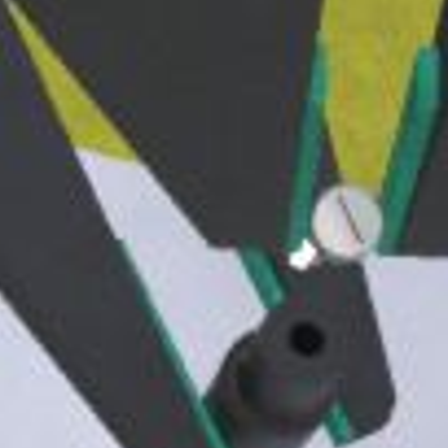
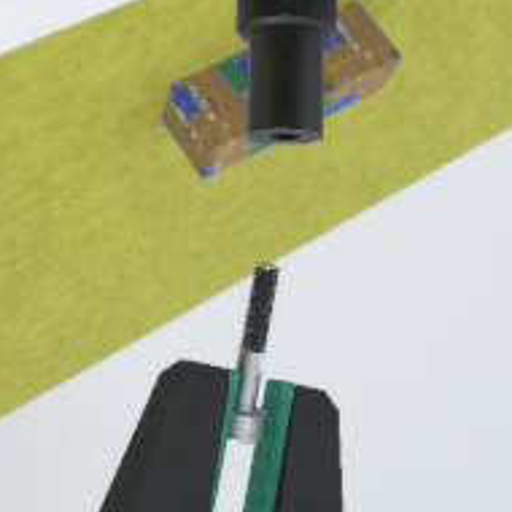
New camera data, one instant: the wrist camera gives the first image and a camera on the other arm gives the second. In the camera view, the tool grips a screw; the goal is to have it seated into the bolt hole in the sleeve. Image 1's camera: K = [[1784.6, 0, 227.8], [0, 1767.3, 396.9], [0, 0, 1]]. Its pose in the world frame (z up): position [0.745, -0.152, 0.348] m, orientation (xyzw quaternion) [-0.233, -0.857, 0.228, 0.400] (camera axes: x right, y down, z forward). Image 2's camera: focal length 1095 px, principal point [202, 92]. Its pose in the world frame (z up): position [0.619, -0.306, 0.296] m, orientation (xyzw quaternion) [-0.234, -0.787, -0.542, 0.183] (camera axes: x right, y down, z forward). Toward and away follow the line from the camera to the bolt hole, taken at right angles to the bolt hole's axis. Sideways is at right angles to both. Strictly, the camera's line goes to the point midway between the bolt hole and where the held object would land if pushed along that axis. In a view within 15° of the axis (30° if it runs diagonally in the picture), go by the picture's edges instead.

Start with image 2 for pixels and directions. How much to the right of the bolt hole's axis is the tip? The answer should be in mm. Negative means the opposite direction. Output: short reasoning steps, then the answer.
Tip at [267, 265], bolt hole at [284, 136]
Gap along the axis ≈ 15.0 mm
Pushed straight in, it lands at [269, 129]
Its miss has a component of 15.0 px left
Scale that way ≈ 8.87 px/mm
Offset = 15.0 / 8.87 = 1.7 mm
Final answer: -1.7

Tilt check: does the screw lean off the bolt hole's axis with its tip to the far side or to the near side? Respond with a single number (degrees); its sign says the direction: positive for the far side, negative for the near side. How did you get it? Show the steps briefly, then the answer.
If it were straight, the screw would be seen about 85° from end-on
It's seen about 97° from end-on
Its tail end leans 97 - 85 = 12° to the far side, so its tip points to the near side
Final answer: -12

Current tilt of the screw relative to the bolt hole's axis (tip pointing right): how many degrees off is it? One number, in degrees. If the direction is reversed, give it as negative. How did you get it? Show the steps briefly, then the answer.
Tip at [267, 265]
10 mm back along its center line: [251, 356]
If it were straight, that would be at [266, 360]
The difference has a component of 15.2 px left
At about 9.38 px/mm, that's 15.2 / 9.38 = 1.6 mm
Its tail end leans asin(1.6 / 10) = 9° that way, so its tip points right
Final answer: +9

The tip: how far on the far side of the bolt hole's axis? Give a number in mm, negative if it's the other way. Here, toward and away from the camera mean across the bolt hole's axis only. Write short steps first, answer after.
Image 2: tip at [267, 265], bolt hole at [284, 136]
Image 1: tip at [305, 250], bolt hole at [306, 339]
Let g be the gap along the axis, d the offset away from image 2's camera, and s the offset to the right in image 2
s ≈ -1.7 mm
In image 2 it looks 13.9 mm out along the axis: 0.98 g + 0.21 d = 13.9
In image 1 it looks -4.2 mm across the axis (right is positive): 0.87 d + 0.48 s = -4.2
Solving: g = 15.0 mm, d = -3.9 mm
Final answer: -3.9

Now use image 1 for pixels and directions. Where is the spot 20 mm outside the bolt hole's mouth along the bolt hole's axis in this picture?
[359, 259]

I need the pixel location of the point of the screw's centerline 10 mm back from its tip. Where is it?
[326, 236]

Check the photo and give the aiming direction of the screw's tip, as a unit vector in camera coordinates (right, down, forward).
[-0.13, 0.03, 0.99]

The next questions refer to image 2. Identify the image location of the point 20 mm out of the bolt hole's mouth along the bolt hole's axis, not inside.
[282, 314]

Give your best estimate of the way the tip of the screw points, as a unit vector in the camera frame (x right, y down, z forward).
[0.18, -0.98, 0.02]

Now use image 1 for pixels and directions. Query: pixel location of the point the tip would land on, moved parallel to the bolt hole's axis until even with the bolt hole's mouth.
[270, 311]
